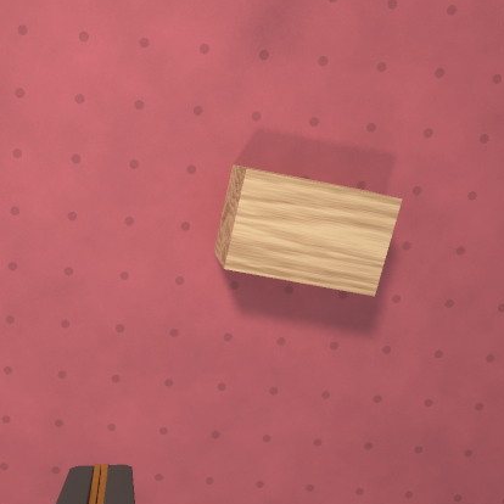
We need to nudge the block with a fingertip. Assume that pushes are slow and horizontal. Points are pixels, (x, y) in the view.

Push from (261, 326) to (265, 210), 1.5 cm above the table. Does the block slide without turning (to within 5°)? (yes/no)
no
